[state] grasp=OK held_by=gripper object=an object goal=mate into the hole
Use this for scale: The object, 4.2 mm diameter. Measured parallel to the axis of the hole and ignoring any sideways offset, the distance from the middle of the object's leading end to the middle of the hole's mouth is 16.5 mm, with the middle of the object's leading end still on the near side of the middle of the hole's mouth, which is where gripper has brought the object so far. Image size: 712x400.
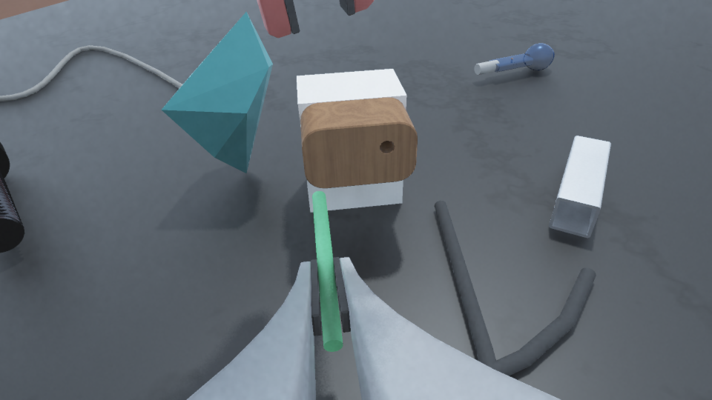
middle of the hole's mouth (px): (387, 147)
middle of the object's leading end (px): (319, 196)
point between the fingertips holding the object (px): (325, 266)
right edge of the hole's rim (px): (394, 145)
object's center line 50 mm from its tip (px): (331, 329)
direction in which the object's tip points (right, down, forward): [-0.12, -0.60, 0.79]
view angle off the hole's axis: 32.1°
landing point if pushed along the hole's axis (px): (316, 167)
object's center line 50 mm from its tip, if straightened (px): (332, 328)

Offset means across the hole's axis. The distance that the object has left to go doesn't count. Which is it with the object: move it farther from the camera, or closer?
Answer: Move it closer to the camera, 2 mm.

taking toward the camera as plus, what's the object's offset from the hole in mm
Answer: -2 mm

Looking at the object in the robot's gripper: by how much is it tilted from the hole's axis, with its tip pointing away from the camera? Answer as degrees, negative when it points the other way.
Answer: 0.0
